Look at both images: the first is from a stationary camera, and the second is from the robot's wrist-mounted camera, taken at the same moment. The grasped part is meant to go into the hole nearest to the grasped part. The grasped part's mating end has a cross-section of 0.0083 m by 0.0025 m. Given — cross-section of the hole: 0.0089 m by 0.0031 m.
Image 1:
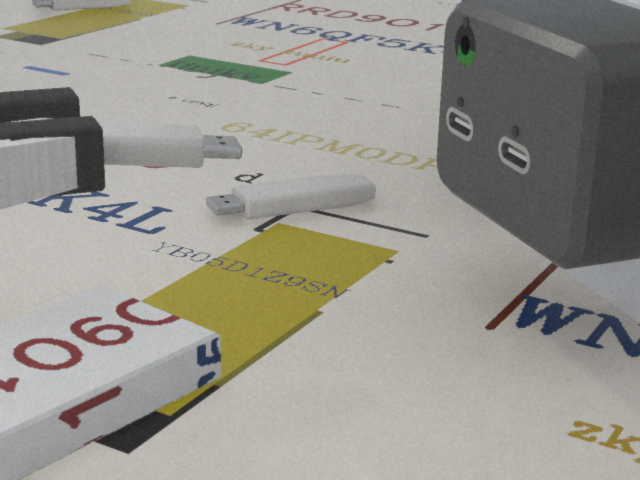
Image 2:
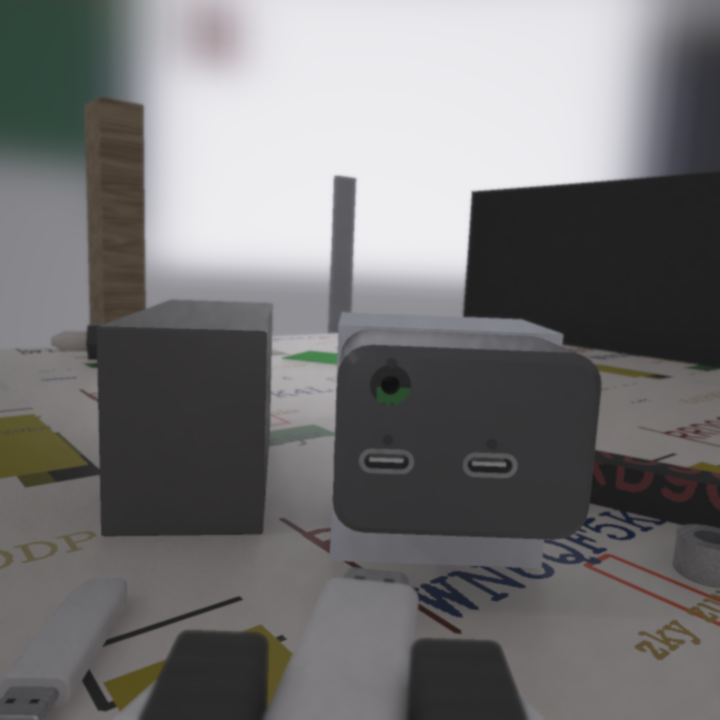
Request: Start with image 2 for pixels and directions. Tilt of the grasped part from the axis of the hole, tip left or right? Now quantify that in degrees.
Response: right, 7 degrees

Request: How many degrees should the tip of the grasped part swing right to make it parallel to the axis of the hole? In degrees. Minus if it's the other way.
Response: -7

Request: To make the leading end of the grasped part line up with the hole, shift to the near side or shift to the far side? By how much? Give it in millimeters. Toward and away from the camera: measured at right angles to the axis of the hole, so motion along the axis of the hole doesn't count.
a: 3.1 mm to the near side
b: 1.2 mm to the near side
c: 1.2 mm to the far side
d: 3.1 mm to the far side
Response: b

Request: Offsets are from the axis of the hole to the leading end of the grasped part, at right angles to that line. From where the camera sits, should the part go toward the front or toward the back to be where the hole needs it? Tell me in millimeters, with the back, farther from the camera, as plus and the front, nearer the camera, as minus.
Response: -1.2 mm

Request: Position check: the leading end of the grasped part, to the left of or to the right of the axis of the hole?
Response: left

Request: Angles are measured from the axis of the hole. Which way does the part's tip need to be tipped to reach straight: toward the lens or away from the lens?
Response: Toward the lens, by 6°.

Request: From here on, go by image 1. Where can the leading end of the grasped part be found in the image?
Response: (238, 147)

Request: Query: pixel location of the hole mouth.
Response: (459, 123)

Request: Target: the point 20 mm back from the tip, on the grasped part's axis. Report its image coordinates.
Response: (127, 143)

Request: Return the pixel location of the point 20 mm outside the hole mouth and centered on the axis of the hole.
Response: (363, 132)

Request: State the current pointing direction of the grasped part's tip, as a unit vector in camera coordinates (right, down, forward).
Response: [0.97, 0.02, 0.26]

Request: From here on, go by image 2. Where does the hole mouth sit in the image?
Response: (386, 461)

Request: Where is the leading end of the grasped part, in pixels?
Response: (376, 578)

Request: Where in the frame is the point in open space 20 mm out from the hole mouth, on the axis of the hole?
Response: (392, 499)

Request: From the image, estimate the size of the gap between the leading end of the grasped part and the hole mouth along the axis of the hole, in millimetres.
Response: 43.3 mm

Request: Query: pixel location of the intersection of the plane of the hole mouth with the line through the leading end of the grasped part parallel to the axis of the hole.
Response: (369, 469)

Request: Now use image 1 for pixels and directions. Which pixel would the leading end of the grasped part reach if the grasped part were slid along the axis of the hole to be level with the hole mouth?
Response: (451, 127)

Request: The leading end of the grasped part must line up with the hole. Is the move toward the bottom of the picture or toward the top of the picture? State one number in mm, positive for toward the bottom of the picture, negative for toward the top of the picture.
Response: -0.6

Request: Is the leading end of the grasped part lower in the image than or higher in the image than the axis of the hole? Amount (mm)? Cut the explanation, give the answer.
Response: lower, 0.6 mm

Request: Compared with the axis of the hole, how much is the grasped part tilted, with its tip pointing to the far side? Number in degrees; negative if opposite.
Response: -6

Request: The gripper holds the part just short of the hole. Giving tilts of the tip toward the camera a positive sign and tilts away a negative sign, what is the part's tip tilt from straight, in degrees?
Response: +6°
